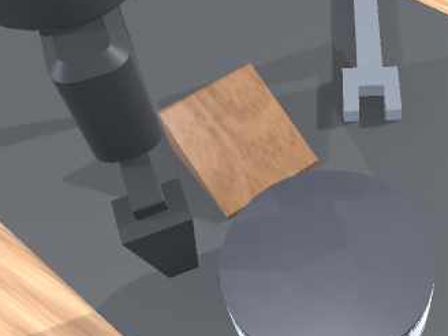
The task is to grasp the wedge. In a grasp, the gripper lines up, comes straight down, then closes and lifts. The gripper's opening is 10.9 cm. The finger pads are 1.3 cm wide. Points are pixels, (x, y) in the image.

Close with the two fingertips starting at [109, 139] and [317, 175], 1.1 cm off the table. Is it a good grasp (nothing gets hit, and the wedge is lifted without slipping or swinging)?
No
